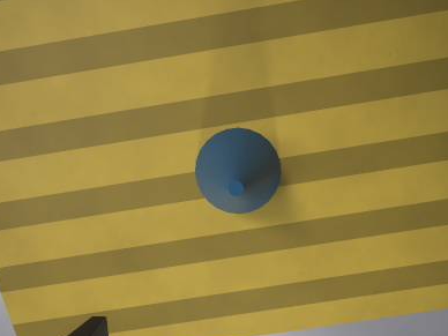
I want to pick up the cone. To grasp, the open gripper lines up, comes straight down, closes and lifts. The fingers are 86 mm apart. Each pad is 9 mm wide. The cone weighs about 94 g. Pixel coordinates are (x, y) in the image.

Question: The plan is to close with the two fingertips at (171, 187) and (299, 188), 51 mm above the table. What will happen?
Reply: It's held firmly, and lifts cleanly.
